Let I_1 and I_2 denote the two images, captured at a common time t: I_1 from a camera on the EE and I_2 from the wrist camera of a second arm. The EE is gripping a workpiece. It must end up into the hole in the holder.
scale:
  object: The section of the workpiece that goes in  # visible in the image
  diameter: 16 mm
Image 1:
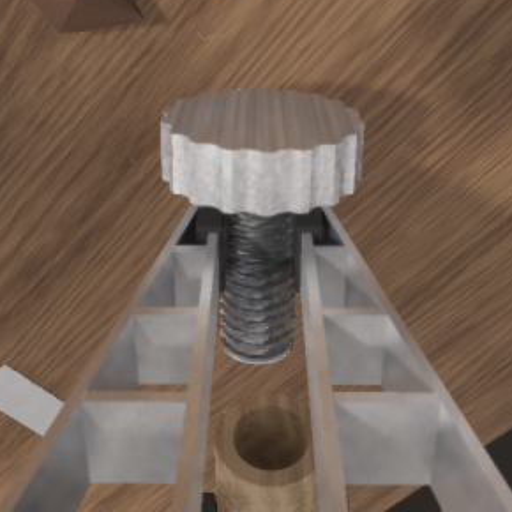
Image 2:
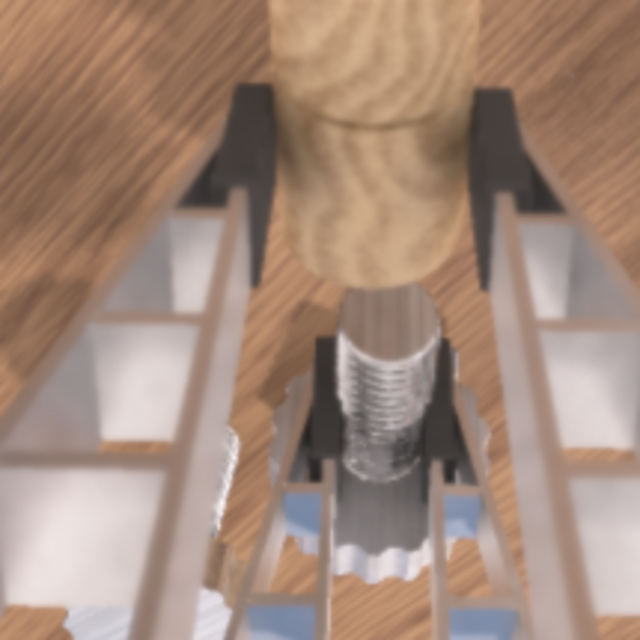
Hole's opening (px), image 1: [270, 436]
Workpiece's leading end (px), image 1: [257, 341]
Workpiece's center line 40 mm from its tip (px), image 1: [261, 164]
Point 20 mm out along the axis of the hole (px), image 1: [271, 366]
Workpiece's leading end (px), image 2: [389, 317]
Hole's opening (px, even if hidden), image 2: [371, 216]
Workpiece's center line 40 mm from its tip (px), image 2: [379, 443]
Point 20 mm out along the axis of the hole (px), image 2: [369, 309]
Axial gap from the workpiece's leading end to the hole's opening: 25 mm
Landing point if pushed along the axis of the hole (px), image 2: [392, 205]
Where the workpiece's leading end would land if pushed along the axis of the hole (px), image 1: [257, 428]

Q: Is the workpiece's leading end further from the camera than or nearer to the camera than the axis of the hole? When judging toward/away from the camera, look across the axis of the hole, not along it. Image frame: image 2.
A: Further

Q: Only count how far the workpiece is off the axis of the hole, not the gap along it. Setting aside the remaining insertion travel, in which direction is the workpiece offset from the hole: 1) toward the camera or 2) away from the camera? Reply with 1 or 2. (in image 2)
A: 2

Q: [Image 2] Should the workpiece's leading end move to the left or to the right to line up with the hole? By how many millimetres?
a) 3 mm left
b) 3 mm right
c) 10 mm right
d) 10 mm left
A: a

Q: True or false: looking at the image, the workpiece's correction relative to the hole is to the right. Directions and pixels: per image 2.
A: False

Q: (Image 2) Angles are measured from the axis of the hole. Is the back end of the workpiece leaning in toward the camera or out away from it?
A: away

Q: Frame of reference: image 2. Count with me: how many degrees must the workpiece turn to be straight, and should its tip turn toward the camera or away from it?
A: 6 degrees, away from the camera.
